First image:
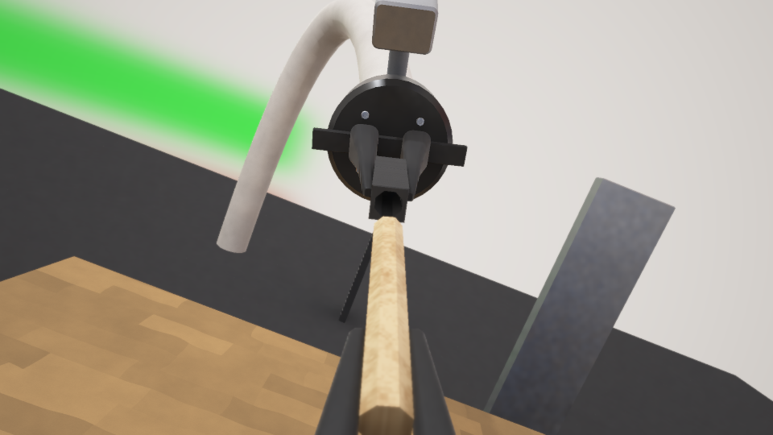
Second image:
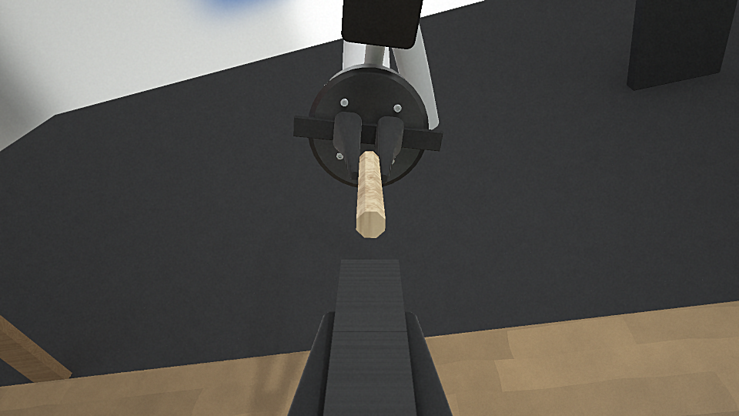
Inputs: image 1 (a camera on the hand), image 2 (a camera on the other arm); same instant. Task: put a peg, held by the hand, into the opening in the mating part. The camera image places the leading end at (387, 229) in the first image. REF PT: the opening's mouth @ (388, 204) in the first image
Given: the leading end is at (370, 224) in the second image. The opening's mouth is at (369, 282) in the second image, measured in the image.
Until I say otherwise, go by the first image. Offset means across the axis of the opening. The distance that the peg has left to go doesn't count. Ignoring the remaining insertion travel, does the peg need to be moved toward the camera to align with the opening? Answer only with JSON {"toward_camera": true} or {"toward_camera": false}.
{"toward_camera": false}

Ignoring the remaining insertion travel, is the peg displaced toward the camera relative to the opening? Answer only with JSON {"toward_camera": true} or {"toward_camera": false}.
{"toward_camera": true}

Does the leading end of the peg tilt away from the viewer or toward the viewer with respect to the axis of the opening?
toward

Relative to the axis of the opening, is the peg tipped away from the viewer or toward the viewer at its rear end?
away

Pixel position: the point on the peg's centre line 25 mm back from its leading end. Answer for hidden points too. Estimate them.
(387, 269)

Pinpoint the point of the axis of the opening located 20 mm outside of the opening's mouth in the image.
(388, 223)

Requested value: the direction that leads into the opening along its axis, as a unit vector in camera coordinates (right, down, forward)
[0.01, -0.38, 0.92]

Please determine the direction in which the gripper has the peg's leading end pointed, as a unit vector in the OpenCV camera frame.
[0.01, -0.43, 0.90]

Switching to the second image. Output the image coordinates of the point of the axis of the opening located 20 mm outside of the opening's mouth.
(369, 244)

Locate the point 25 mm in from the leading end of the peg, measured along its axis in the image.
(370, 197)

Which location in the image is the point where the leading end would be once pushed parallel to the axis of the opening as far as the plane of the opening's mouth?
(370, 276)

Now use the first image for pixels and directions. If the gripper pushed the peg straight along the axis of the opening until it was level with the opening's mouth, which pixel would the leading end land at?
(388, 200)
